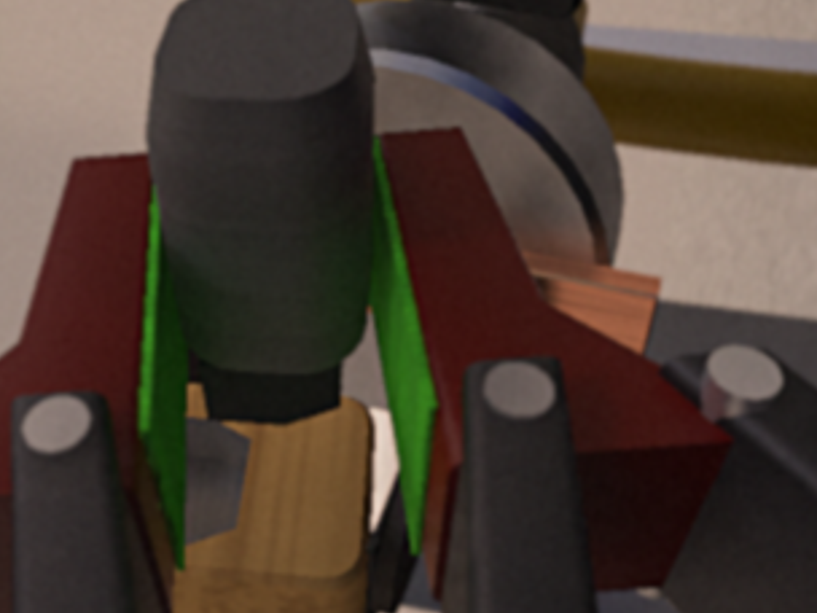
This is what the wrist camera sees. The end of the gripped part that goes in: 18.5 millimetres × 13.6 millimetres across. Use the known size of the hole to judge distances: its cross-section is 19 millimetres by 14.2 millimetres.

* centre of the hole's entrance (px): (190, 477)
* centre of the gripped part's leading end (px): (282, 357)
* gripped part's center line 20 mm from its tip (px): (272, 222)
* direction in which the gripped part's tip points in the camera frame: [0.07, 0.72, 0.70]
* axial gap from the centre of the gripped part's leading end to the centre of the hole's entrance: 25 mm
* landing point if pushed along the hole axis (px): (292, 483)
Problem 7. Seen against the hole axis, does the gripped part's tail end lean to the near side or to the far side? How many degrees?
0.0 degrees
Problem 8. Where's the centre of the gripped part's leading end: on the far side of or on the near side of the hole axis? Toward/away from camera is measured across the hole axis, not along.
near side
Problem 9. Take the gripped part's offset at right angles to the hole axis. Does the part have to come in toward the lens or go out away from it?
out
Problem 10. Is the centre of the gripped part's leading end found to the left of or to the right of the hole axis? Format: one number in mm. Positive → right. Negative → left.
13
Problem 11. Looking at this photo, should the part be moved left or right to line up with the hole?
It should be moved left.
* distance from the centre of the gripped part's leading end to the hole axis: 13 mm
